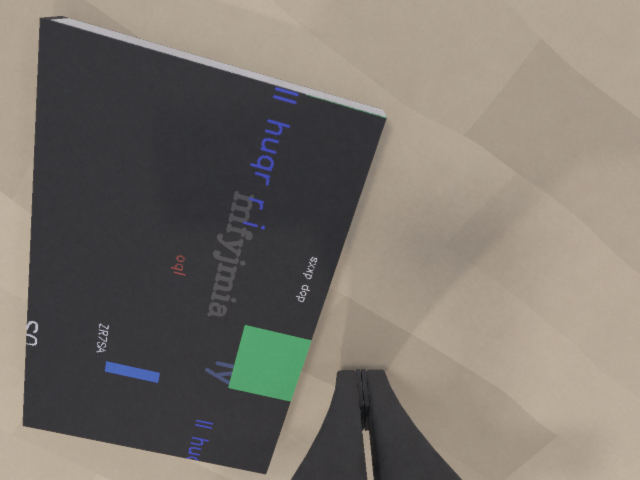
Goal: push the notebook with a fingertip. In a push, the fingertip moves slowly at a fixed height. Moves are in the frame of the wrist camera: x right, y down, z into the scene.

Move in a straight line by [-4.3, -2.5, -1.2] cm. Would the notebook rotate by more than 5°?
No.

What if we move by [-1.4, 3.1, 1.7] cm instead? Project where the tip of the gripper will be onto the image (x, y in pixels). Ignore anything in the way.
[317, 454]
